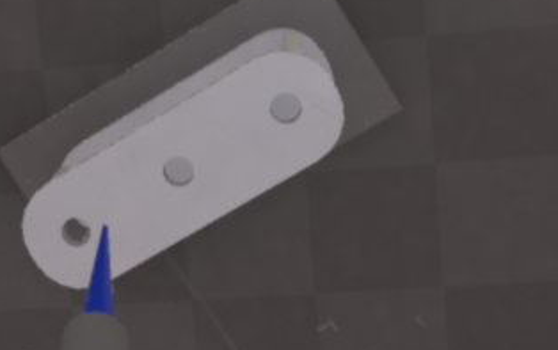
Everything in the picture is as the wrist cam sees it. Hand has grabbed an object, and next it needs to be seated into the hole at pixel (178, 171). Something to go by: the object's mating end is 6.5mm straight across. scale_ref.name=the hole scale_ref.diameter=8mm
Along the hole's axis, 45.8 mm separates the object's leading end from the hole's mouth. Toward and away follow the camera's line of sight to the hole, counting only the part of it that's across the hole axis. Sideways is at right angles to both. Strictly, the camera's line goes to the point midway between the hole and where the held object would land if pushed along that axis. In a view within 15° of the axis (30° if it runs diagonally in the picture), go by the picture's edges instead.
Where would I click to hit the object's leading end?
x=105, y=227
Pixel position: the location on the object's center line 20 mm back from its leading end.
x=101, y=270
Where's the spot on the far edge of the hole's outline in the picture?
x=172, y=185
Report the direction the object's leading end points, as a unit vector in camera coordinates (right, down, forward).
[-0.01, -0.25, 0.97]
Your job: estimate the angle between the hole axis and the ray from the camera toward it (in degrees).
16
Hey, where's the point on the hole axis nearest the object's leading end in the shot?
x=157, y=228
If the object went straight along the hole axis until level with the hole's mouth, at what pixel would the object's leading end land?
x=134, y=171
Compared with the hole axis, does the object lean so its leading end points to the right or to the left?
left
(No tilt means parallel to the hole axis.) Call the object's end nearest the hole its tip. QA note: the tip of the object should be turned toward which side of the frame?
Right
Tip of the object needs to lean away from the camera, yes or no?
Yes
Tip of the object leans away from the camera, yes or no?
No
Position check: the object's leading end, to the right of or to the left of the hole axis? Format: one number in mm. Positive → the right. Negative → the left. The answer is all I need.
-10.2
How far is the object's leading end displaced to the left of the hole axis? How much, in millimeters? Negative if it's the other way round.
+10.2
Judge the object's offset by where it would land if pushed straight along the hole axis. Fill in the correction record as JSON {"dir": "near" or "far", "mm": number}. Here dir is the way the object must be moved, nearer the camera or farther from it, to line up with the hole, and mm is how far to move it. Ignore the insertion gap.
{"dir": "near", "mm": 4.8}
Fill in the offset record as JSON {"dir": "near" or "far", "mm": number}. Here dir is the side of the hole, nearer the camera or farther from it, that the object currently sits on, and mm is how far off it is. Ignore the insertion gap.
{"dir": "far", "mm": 4.8}
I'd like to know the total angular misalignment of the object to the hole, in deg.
10
